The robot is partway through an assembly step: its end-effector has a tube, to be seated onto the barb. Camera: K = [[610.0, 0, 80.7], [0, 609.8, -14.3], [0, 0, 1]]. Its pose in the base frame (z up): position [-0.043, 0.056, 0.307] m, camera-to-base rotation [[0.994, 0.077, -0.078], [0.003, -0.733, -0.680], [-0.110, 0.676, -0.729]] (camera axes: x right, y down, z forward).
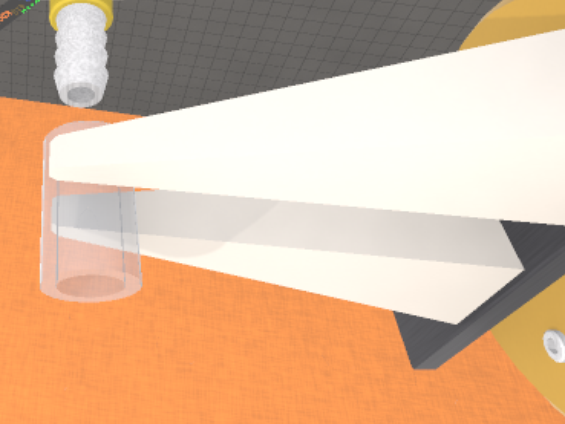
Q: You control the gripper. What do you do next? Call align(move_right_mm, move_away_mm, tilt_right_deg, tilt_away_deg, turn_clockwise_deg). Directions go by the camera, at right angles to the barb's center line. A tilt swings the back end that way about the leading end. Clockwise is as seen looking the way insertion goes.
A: align(-1.1, -4.7, -1, -2, 0)
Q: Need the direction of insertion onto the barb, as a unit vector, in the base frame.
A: [-0.11, 0.03, -0.99]
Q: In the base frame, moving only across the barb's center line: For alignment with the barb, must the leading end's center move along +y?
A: Yes
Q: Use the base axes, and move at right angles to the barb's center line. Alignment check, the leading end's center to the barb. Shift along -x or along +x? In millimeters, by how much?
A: -x, 1.2 mm
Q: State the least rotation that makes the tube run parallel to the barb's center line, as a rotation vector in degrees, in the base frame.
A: [-2, -1, 0]
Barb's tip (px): (81, 95)
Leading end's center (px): (87, 142)
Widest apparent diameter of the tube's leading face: 87 px
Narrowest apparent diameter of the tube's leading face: 43 px
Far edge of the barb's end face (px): (81, 107)
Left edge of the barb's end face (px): (59, 95)
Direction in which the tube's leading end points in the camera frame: [-0.02, -0.73, 0.68]
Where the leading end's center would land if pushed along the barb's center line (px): (87, 109)
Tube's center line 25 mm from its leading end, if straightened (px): (88, 281)
